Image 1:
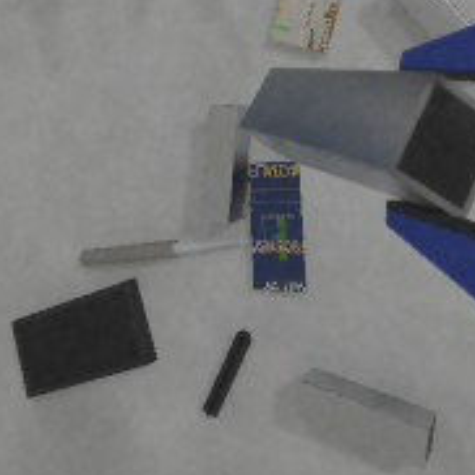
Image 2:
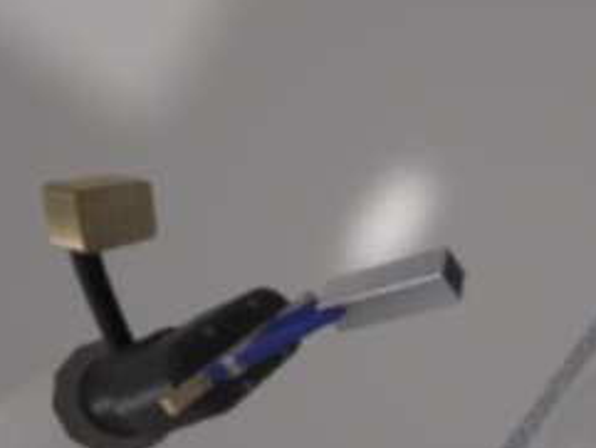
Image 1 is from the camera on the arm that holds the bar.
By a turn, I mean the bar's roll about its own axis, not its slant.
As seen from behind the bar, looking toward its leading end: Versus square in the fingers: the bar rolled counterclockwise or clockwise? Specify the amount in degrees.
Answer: Clockwise, 25°
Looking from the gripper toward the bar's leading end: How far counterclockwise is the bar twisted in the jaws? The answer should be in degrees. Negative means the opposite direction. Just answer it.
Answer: -25
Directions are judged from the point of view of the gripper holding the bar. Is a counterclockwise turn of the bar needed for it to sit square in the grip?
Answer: Yes
